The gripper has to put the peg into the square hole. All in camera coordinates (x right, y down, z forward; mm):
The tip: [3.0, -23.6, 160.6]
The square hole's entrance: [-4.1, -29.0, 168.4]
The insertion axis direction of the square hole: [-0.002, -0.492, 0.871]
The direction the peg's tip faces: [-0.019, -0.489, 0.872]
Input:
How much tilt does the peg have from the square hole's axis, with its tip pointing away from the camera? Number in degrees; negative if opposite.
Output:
0
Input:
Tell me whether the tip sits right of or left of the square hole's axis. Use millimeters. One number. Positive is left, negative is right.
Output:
-7.1
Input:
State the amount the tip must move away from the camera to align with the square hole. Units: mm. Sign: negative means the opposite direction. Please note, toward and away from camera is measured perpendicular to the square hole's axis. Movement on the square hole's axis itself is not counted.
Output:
-0.8
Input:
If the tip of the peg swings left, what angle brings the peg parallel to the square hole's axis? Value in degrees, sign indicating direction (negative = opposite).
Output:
-1
